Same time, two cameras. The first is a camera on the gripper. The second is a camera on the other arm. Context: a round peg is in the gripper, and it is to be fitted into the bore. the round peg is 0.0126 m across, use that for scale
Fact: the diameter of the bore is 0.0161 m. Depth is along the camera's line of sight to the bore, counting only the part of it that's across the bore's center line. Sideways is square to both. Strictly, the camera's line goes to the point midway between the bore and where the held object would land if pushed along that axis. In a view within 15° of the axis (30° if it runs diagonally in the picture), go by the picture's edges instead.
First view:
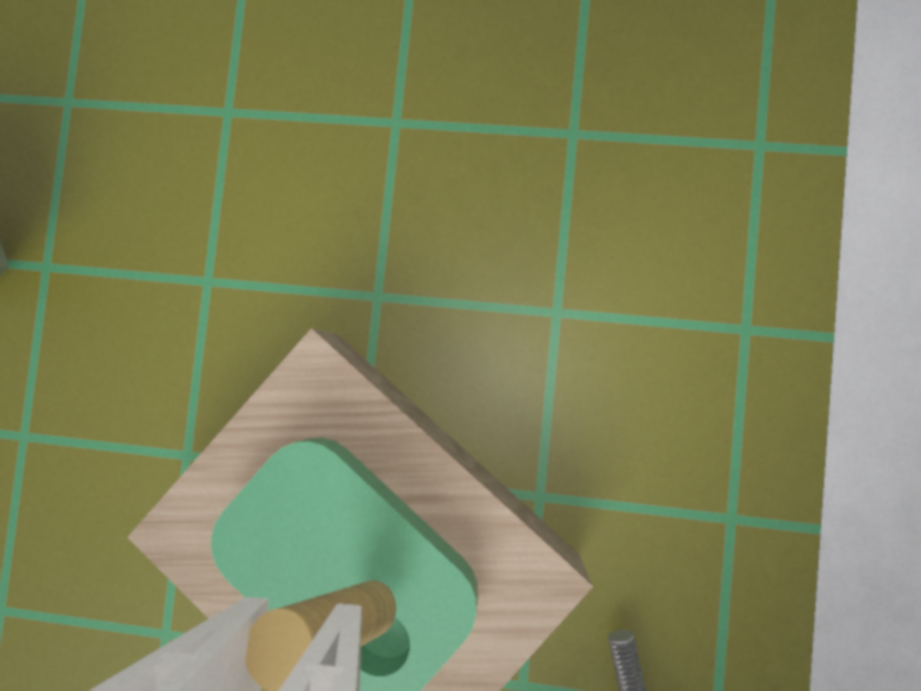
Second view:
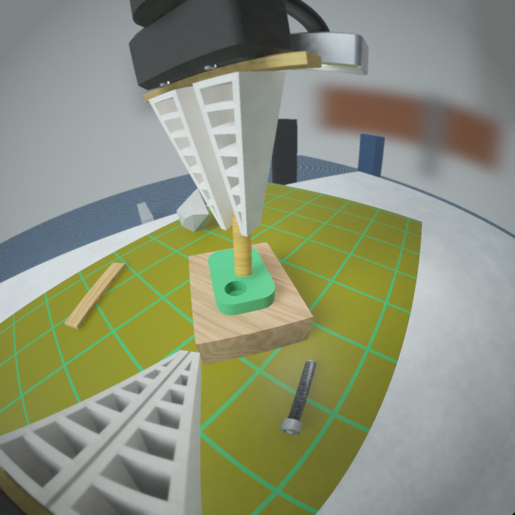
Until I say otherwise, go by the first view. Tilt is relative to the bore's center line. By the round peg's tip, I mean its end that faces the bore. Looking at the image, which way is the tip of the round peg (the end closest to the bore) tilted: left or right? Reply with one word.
right

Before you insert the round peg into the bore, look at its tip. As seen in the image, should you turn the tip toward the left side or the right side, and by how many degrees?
The left side, 13 degrees

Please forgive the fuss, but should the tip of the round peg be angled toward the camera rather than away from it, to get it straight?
Yes

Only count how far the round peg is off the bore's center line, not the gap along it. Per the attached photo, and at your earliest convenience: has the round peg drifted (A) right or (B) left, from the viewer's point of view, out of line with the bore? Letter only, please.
B

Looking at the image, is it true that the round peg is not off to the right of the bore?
Yes

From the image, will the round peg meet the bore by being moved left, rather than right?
No

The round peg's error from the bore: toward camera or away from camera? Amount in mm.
Toward camera, 10 mm.
